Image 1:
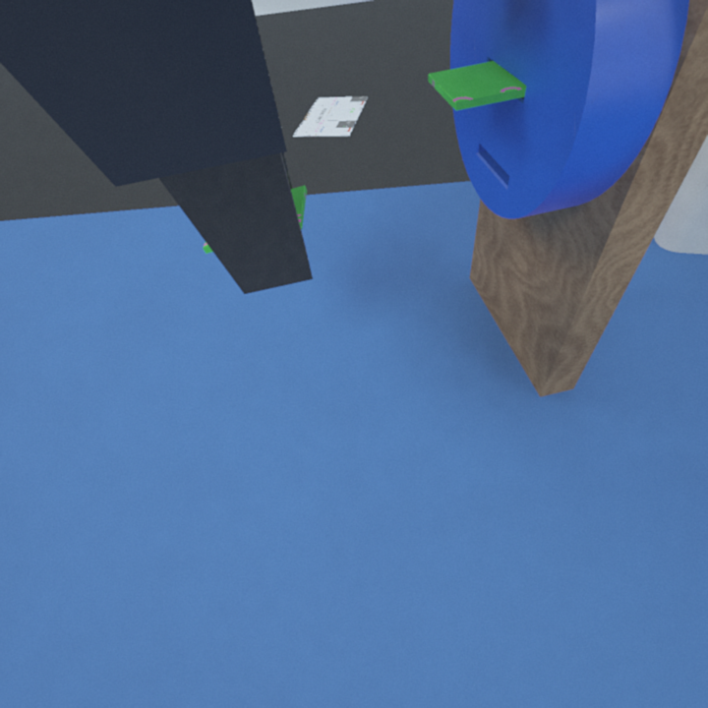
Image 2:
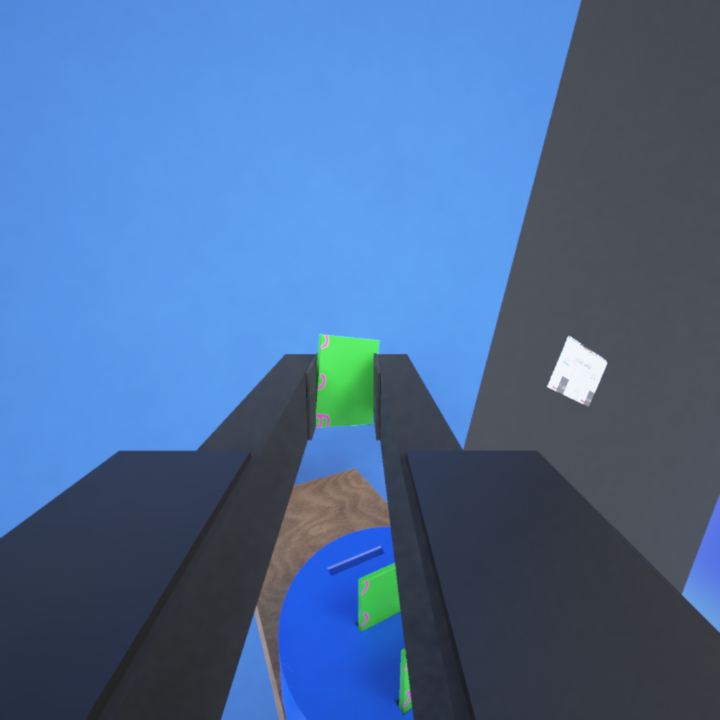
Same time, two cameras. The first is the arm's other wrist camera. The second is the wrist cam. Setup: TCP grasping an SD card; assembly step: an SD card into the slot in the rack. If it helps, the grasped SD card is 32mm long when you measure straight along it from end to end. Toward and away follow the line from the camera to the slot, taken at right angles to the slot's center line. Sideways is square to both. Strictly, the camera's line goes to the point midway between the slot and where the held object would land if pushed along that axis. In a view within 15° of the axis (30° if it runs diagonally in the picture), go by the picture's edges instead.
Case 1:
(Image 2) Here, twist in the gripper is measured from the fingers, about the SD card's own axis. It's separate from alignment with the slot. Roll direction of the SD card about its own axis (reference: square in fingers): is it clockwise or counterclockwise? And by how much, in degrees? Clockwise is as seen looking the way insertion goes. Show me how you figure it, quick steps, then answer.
Across its leading end, its midline runs from x=313, y=427 to x=371, y=423
Square in the fingers, that would run from x=310, y=422 to x=376, y=428
So it's rolled about 32° counterclockwise
Answer: counterclockwise, 32°
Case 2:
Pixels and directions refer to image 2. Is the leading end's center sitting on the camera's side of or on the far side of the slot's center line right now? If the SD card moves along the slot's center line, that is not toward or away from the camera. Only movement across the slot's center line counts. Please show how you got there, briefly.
Image 2: leading end at x=343, y=425, slot at x=357, y=560
Image 1: leading end at x=303, y=205, slot at x=491, y=164
Let g be the gap along the axis, d the offset away from image 2's camera, and s the offset to the right in image 2
s ≈ -5.0 mm
In image 2 it looks 42.3 mm out along the axis: 0.71 g + 0.7 d + 0.01 s = 42.3
In image 1 it looks 0.6 mm across the axis (down is positive): 0.57 d - 0.83 s = 0.6
Solving: g = 65.8 mm, d = -6.2 mm
Answer: camera's side
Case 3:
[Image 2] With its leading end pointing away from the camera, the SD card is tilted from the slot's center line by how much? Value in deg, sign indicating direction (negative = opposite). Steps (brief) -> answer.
If it were straight, the SD card would be seen about 65° from end-on
It's seen about 77° from end-on
Its tail end leans 77 - 65 = 12° away from the camera, so its leading end points towards the camera
Answer: -12
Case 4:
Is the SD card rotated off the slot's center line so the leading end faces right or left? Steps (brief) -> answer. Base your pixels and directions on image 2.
Leading end at x=343, y=425
30 mm back along its center line: x=350, y=343
If it were straight, that would be at x=342, y=344
The difference has a component of 7.3 px right
At about 2.85 px/mm, that's 7.3 / 2.85 = 2.6 mm
Its tail end leans asin(2.6 / 30) = 5° that way, so its leading end points left
Answer: left
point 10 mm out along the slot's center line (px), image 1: x=463, y=170
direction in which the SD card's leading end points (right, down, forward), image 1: [0.97, -0.19, -0.18]
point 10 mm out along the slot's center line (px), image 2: x=357, y=540
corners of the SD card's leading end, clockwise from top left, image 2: x=312, y=426, x=369, y=423, x=372, y=424, x=314, y=428
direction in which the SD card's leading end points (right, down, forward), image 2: [-0.08, 1.00, 0.03]
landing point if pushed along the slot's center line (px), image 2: x=345, y=572
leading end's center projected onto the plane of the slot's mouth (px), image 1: x=502, y=164
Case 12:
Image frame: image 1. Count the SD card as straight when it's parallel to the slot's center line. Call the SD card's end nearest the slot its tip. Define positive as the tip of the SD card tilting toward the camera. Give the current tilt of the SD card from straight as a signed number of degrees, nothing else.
13
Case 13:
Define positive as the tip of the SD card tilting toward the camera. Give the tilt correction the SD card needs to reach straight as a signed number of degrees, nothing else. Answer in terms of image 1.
-13
